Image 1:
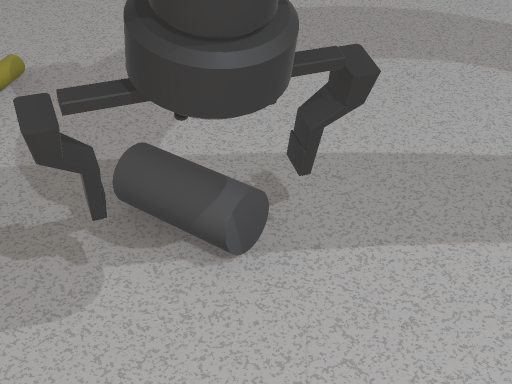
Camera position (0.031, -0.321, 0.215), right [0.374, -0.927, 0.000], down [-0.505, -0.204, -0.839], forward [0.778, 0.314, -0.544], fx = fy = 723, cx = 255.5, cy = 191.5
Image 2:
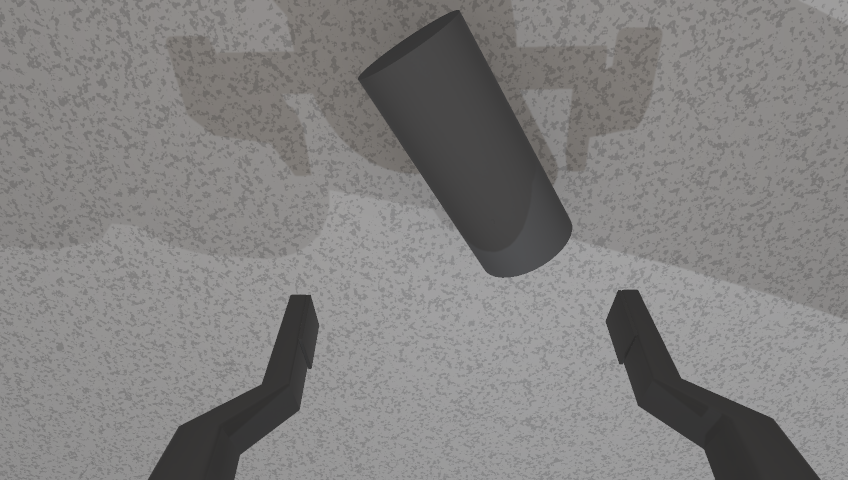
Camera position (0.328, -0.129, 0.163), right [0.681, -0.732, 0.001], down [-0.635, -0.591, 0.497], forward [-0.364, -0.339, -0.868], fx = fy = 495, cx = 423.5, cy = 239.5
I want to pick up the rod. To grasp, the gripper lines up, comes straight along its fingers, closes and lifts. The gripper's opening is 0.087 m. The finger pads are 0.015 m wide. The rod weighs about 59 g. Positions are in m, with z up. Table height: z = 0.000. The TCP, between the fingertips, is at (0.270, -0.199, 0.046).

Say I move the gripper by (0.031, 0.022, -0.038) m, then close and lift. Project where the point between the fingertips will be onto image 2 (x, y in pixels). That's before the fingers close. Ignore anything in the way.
(474, 144)

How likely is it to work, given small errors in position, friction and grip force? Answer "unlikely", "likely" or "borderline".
likely

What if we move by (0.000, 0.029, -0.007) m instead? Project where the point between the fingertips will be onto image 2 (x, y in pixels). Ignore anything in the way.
(389, 237)

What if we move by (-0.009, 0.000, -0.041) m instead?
(438, 254)
